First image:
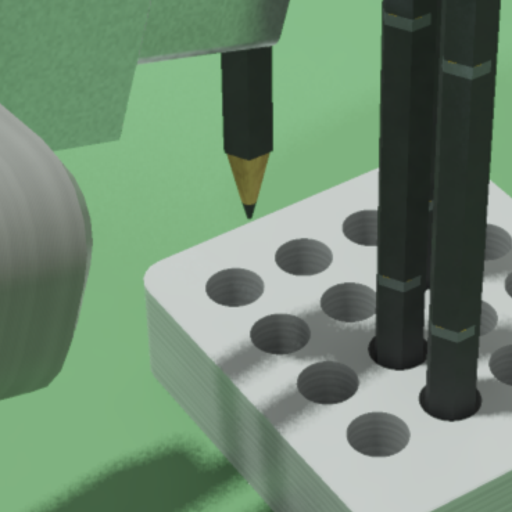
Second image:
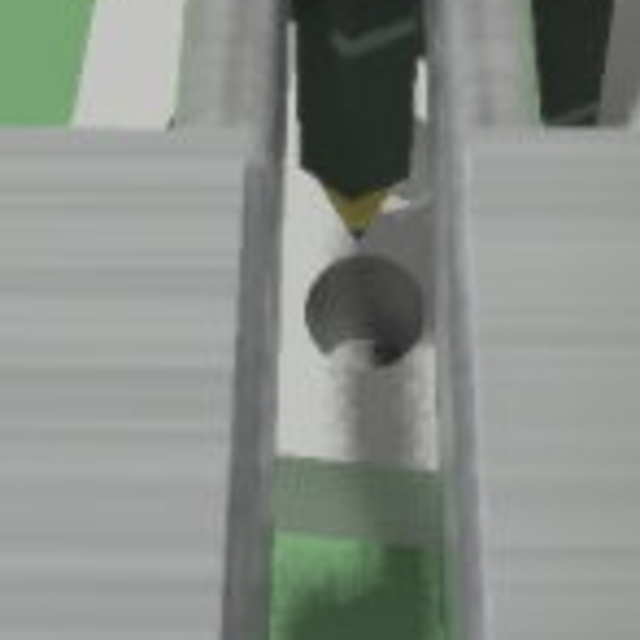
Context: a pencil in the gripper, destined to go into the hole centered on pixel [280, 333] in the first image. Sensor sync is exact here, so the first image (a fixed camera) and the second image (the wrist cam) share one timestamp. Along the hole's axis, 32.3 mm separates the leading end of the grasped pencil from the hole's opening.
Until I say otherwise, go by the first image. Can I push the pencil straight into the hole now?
Not yet. Move the pencil 5.2 mm to the right and 3.6 mm away from the viewer. Then guide it straight in.

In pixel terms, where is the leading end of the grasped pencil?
(249, 217)

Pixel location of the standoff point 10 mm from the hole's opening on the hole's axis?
(279, 295)

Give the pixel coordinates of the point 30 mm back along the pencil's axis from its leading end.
(246, 84)

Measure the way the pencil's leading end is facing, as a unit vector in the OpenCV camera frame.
[0.01, 0.75, 0.66]

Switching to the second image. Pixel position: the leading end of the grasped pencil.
(357, 234)

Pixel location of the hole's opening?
(365, 311)

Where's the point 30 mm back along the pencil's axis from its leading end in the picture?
(357, 67)

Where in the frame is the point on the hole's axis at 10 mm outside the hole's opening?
(363, 269)

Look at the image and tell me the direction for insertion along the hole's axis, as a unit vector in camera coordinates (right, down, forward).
[0.02, 0.60, 0.80]

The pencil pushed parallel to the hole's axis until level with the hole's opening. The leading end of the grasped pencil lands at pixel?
(361, 375)

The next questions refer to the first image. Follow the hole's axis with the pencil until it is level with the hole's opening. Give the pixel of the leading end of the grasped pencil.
(253, 347)
